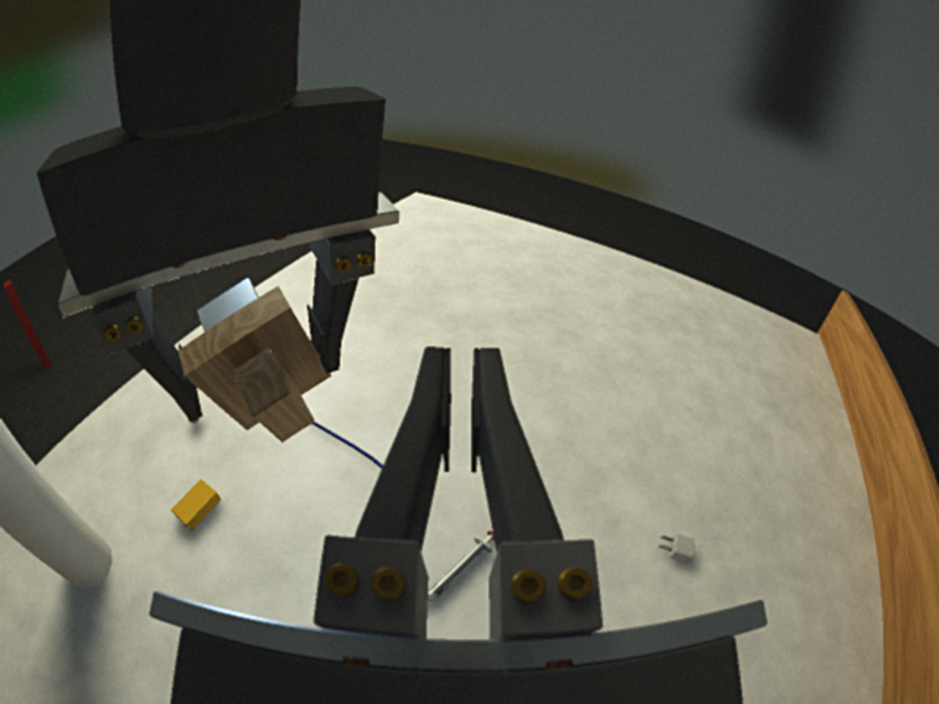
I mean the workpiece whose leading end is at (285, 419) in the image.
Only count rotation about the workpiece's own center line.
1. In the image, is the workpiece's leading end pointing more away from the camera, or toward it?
Toward

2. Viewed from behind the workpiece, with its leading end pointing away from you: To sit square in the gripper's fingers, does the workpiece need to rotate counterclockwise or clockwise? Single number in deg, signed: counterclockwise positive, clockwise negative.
17
